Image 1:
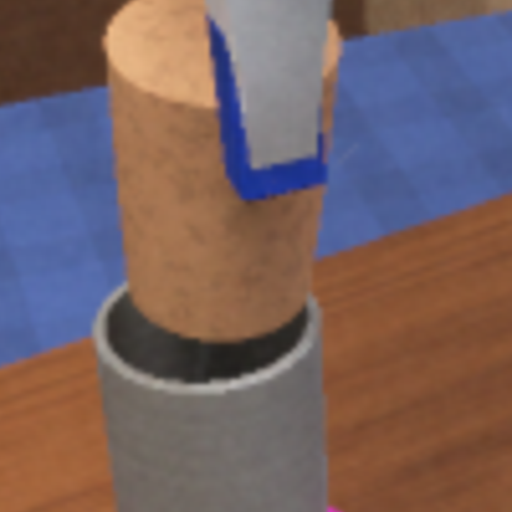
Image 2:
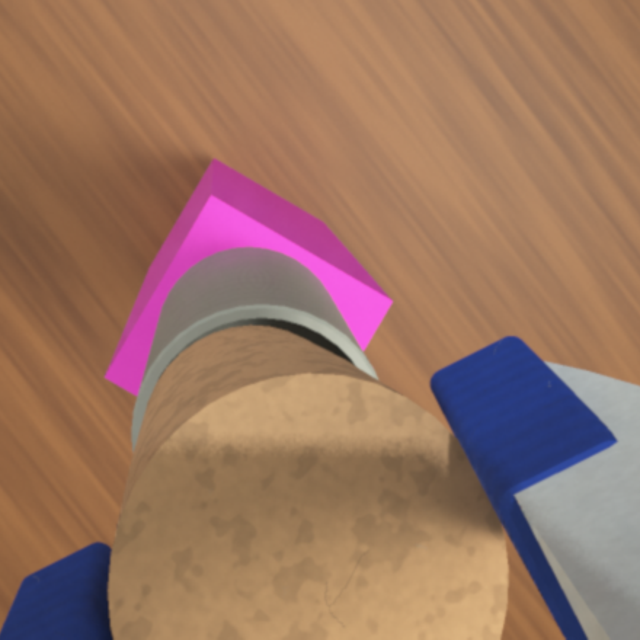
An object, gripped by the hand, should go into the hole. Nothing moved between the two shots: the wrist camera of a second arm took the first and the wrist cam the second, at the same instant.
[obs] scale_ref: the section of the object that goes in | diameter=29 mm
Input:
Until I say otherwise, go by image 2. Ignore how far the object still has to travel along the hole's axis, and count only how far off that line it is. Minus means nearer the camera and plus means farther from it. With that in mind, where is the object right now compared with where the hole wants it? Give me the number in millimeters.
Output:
-2.2 mm
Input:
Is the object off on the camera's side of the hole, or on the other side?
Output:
the camera's side
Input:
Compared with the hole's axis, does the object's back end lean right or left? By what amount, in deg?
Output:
right, 5°
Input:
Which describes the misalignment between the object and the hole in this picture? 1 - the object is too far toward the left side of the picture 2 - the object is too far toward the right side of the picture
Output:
1
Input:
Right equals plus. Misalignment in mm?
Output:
-1.2 mm
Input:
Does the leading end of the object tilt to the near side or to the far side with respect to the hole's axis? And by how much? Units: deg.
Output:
far side, 5°
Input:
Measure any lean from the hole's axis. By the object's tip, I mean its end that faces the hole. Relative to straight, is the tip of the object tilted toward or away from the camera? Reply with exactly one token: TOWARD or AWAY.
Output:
AWAY
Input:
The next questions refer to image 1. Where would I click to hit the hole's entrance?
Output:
[206, 319]
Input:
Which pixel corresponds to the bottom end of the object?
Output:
[219, 279]
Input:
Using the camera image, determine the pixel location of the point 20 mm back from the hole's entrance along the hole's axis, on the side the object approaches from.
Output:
[195, 204]
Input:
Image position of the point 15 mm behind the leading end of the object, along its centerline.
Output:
[220, 196]
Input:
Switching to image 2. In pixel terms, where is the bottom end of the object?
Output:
[251, 437]
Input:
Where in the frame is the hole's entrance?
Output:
[261, 435]
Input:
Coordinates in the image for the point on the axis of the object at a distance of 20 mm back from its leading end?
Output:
[274, 491]
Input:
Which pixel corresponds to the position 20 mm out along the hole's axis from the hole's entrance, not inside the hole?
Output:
[270, 504]
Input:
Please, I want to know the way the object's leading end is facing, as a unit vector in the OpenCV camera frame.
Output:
[-0.09, 0.09, 0.99]
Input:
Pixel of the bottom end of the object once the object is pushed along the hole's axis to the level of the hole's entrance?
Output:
[249, 419]
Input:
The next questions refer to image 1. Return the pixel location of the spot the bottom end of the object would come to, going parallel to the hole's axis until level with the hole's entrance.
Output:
[222, 314]
